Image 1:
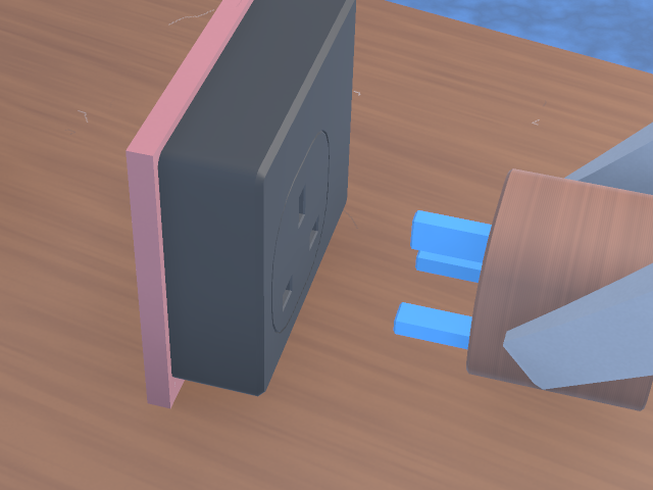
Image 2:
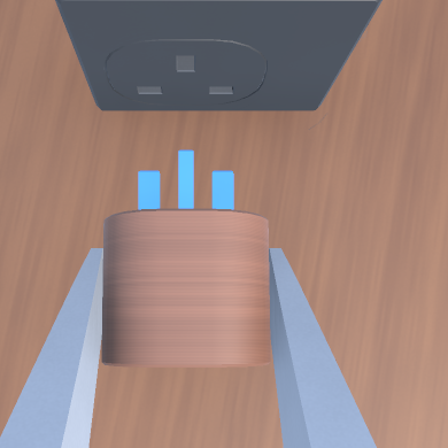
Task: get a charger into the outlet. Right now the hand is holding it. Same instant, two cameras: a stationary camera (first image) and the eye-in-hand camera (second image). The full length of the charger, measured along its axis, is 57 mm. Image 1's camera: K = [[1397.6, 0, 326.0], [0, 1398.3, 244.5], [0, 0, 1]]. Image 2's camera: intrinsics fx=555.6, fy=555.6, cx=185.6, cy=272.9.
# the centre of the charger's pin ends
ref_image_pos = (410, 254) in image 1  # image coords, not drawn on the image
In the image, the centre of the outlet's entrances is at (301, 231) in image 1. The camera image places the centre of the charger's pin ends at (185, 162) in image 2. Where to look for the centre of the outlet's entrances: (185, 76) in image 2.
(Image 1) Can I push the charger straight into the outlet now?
Yes. It's lined up and straight, so slide it straight in.
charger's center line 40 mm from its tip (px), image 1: (588, 290)
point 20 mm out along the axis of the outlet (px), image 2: (185, 143)
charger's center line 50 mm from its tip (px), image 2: (186, 339)
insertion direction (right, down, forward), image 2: [0.00, -0.99, 0.11]
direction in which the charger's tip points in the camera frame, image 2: [0.00, -0.99, 0.11]
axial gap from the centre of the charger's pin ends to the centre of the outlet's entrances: 25 mm
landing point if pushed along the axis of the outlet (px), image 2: (185, 76)
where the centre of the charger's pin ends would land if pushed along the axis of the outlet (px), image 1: (301, 232)
